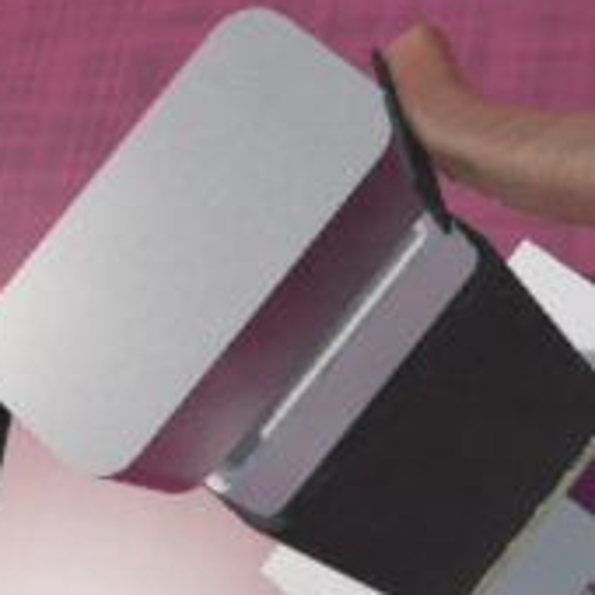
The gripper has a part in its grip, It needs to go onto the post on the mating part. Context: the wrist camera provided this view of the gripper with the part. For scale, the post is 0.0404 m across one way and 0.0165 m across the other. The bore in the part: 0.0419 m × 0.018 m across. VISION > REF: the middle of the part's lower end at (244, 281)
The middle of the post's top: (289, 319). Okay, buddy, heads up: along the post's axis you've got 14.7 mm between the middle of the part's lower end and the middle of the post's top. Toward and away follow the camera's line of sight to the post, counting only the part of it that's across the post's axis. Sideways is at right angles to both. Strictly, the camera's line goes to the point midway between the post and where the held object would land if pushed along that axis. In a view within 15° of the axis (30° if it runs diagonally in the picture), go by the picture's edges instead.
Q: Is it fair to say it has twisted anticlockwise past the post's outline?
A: No

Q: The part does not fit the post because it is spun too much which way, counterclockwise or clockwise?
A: clockwise
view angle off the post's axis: 32°
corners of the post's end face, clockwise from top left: (351, 147), (452, 216), (223, 500), (133, 416)

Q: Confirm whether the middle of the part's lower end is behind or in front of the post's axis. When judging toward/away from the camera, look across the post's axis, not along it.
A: in front
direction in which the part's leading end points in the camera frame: [0.32, 0.32, 0.89]

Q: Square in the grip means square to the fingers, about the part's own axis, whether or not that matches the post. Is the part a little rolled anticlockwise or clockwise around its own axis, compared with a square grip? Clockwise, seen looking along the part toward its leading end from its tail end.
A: anticlockwise

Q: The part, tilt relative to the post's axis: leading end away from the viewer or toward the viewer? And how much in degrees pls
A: 12° away
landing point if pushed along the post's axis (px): (302, 328)
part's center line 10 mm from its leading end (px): (211, 261)
